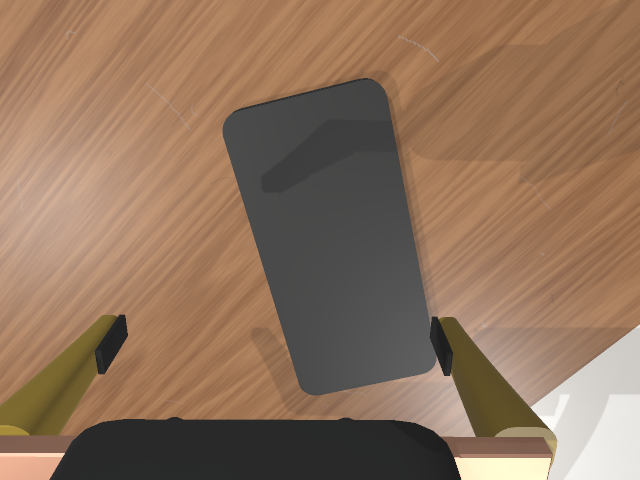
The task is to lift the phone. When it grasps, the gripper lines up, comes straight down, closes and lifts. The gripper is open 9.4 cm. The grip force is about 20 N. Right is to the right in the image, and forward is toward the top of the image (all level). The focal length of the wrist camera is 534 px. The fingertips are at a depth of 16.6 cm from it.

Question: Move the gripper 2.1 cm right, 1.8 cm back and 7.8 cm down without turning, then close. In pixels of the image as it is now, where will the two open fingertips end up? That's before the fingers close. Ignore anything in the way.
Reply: (234, 271) and (439, 273)

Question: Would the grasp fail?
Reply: No

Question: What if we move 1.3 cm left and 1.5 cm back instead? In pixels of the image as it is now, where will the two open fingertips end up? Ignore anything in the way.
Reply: (91, 366) and (385, 367)
